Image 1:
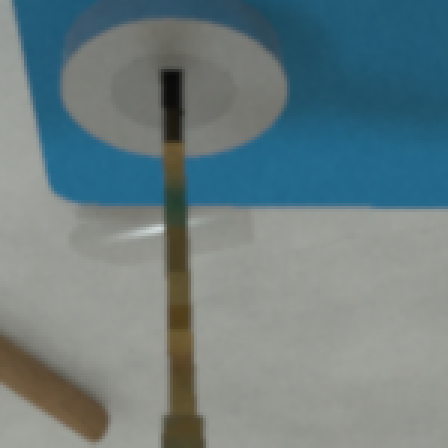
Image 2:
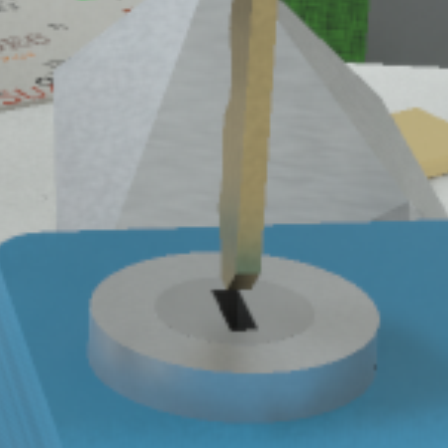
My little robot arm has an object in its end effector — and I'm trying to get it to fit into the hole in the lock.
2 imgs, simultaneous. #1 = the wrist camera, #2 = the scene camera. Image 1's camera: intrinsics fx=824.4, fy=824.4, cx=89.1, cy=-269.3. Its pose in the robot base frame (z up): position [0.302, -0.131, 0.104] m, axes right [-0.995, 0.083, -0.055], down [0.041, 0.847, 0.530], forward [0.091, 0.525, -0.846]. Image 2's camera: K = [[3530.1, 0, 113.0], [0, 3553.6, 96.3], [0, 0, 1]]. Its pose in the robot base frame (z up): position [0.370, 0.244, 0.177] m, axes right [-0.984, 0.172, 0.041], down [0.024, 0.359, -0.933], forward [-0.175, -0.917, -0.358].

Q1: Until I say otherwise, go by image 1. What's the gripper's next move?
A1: It's lined up and straight, so slide it straight in.
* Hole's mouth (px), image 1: (172, 93)
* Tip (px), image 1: (172, 115)
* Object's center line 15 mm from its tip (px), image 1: (177, 253)
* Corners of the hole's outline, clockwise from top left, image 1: (159, 68), (182, 68), (184, 116), (162, 116)
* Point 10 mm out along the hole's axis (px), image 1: (175, 176)
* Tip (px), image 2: (236, 283)
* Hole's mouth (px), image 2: (234, 310)
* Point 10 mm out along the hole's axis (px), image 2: (240, 208)
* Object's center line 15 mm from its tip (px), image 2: (245, 129)
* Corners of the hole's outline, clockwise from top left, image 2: (210, 290), (238, 289), (259, 330), (230, 331)
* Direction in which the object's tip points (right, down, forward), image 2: [-0.04, 0.93, 0.36]
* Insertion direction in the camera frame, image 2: [-0.04, 0.93, 0.36]
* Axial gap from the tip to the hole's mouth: 2.7 mm
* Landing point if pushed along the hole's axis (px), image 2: (234, 311)
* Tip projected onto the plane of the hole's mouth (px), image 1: (172, 93)
